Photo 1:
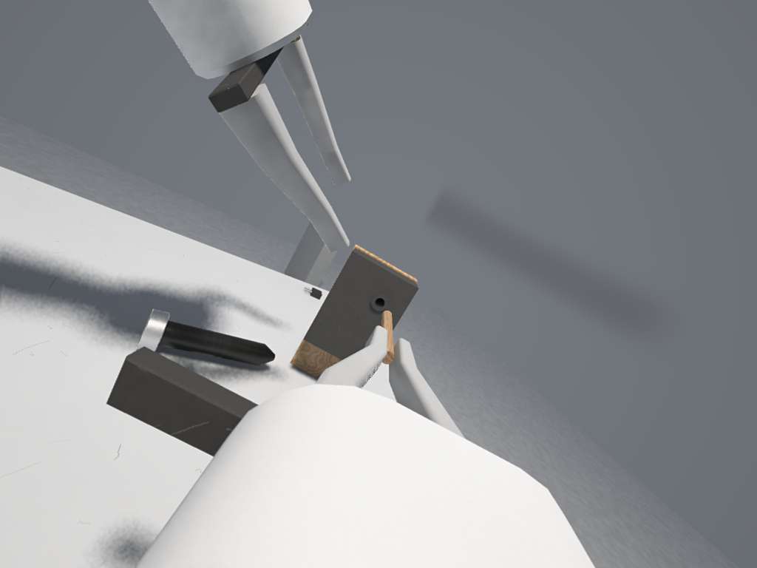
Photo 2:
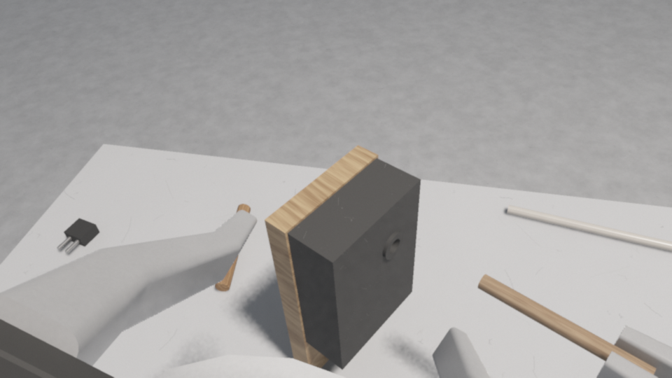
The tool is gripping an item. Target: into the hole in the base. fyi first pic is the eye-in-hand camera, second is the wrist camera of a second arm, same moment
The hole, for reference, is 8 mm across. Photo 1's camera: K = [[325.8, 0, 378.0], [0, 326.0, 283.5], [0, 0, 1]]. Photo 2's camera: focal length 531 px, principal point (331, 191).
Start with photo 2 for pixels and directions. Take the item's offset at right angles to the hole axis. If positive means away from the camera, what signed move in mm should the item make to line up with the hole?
+2.0 mm

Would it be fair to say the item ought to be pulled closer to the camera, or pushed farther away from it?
pushed

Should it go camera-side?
No.

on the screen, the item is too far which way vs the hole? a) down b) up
b

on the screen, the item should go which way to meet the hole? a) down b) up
a

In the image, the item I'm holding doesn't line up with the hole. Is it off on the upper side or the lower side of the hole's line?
upper
